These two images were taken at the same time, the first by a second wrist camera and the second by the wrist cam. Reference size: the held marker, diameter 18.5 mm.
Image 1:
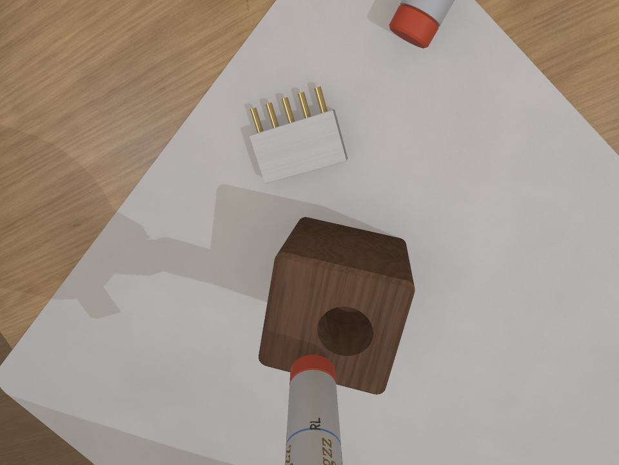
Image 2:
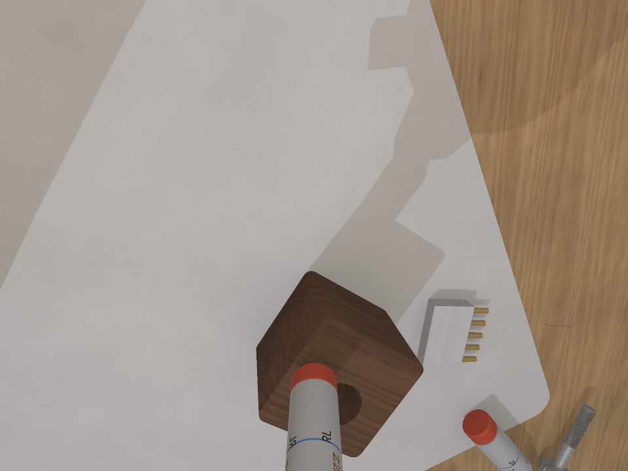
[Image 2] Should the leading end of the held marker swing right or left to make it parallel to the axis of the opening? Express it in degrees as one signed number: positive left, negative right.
10
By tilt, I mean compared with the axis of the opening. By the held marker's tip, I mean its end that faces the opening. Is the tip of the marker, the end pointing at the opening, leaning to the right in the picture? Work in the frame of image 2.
Yes
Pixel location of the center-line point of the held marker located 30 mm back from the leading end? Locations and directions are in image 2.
[313, 442]
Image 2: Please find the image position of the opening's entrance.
[336, 405]
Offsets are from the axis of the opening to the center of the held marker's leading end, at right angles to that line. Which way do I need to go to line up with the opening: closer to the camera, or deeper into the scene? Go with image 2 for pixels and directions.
Deeper into the scene.
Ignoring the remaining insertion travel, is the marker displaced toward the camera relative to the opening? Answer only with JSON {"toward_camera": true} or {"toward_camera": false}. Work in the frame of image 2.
{"toward_camera": true}
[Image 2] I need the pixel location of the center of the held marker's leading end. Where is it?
[313, 379]
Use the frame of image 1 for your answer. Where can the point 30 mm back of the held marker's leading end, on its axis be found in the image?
[313, 432]
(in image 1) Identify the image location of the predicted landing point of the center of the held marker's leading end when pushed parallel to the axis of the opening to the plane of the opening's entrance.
[314, 364]
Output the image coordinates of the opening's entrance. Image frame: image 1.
[344, 331]
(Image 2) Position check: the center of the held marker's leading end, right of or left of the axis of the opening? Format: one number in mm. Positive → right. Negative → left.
-6
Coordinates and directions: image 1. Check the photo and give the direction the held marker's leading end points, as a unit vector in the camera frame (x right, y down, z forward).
[0.00, -0.40, 0.91]
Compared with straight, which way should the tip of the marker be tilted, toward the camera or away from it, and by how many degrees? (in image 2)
Away from the camera, 4°
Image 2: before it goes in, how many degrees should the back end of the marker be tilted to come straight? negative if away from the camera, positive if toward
+4°
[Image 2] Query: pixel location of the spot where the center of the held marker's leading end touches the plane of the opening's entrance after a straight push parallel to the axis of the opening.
[312, 372]
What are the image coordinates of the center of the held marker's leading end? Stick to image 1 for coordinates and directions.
[312, 370]
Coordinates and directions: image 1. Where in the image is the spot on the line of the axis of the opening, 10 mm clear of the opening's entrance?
[343, 345]
